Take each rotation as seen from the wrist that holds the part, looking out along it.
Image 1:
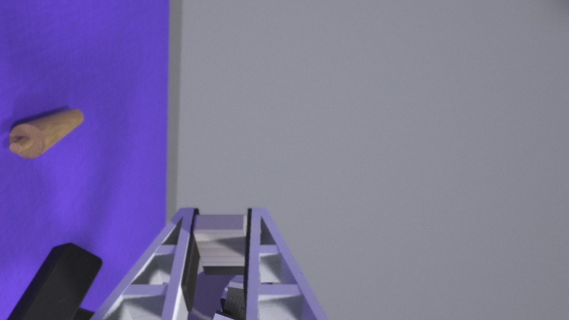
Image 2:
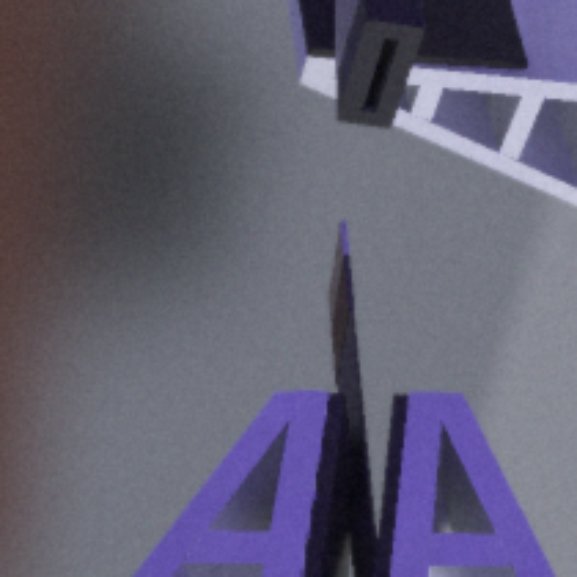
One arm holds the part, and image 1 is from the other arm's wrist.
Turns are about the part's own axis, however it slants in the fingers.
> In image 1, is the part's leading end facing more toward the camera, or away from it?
toward
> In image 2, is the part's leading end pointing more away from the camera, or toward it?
away
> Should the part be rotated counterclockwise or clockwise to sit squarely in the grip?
counterclockwise
